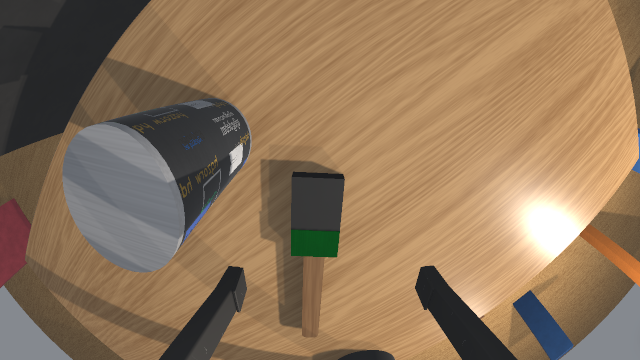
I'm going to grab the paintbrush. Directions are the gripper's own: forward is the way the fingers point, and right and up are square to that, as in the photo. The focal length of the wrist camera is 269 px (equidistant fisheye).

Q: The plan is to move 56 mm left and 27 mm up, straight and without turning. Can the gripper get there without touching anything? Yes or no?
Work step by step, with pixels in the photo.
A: Path of the gripper's tip: (333, 281) to (214, 231)
Height above the table: 98 mm to 98 mm
After 28 mm, a finger hits the can at (151, 270).
Answer: No

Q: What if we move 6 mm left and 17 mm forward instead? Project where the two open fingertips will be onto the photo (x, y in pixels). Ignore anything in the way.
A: (242, 257) and (398, 258)

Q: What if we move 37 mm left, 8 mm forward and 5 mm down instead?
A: (187, 270) and (345, 278)

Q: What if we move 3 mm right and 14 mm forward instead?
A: (255, 261) and (414, 261)

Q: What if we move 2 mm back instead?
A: (244, 281) and (418, 280)
